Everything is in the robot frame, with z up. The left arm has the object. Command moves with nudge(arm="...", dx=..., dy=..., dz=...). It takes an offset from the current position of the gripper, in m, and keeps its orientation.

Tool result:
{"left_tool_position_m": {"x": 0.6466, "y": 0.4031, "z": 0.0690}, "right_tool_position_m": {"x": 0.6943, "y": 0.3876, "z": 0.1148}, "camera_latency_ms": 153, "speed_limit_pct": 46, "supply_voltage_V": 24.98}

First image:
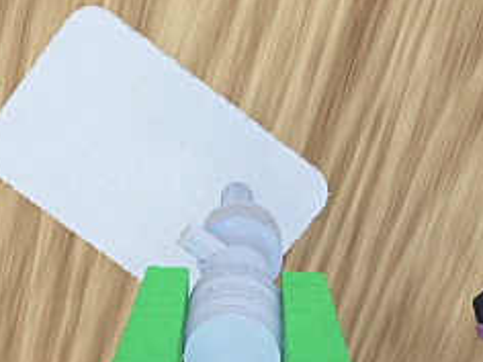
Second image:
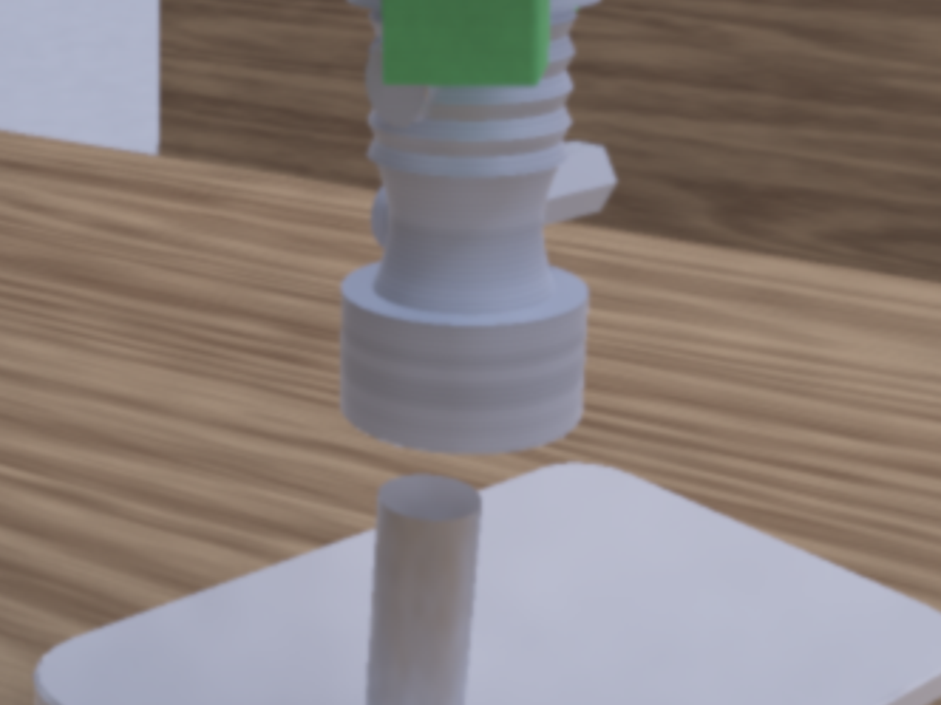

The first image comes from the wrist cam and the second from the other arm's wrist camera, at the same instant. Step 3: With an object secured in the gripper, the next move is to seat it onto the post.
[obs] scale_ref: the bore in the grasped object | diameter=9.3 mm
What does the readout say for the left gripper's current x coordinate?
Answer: 0.6466 m
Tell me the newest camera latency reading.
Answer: 153 ms
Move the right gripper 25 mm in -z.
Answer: nudge(arm="right", dx=0.0000, dy=0.0000, dz=-0.0250)
